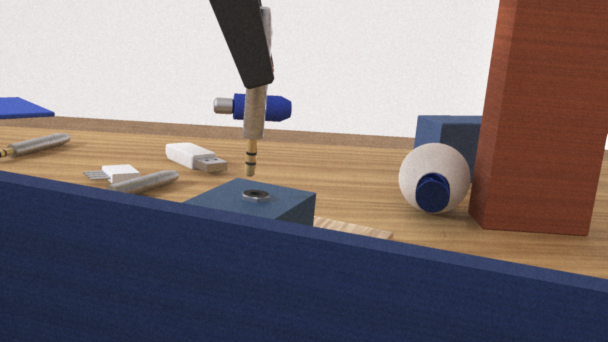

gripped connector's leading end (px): (249, 175)
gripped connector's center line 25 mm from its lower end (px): (255, 103)
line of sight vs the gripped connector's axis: 66°
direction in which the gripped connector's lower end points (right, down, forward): [-0.10, 0.91, 0.40]
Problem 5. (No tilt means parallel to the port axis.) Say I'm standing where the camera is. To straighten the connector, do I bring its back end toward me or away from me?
Away
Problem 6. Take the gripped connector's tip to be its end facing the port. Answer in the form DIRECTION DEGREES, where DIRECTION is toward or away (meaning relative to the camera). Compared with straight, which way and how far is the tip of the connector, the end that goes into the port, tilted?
away 9
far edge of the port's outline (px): (256, 191)
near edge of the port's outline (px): (255, 195)
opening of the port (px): (256, 193)
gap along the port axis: 6.2 mm
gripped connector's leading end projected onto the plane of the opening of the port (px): (248, 192)
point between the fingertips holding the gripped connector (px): (260, 78)
